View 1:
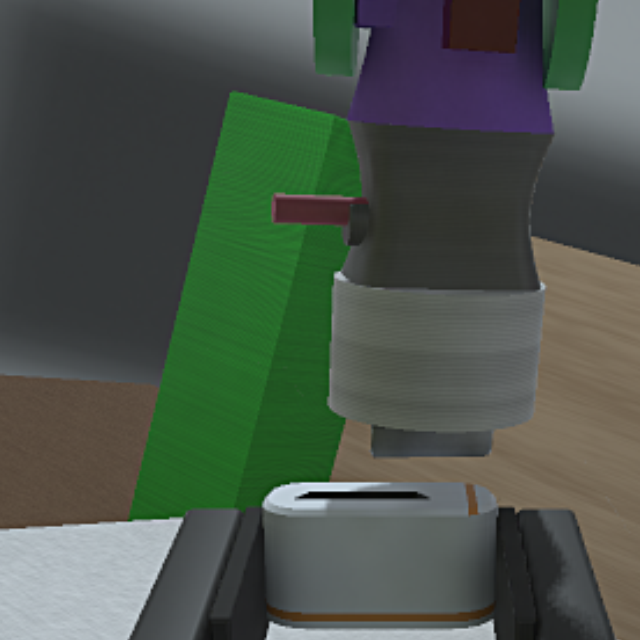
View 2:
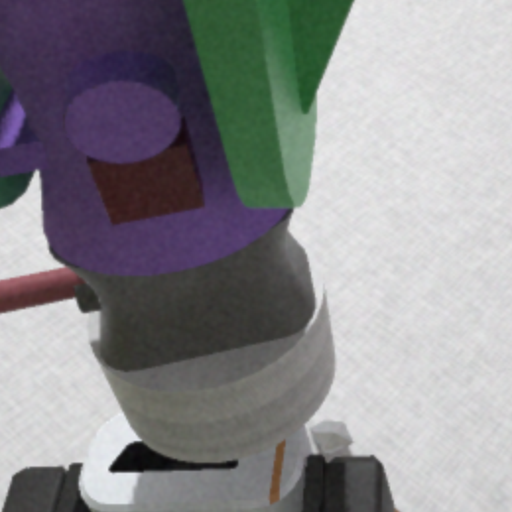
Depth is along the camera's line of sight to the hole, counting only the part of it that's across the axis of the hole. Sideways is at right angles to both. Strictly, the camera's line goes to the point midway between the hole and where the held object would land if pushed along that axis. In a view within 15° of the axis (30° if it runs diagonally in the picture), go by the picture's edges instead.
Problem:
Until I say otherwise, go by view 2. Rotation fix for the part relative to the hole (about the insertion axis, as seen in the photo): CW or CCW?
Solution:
CW
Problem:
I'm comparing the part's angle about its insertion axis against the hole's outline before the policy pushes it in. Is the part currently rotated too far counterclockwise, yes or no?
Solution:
Yes.
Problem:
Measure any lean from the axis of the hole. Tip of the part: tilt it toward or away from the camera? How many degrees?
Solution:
Toward, 5°
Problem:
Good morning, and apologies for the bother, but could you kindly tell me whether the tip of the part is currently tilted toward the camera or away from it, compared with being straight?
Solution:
Away
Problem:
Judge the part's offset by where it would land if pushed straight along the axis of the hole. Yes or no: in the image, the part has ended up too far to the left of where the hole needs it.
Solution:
No
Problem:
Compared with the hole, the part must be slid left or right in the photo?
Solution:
Left
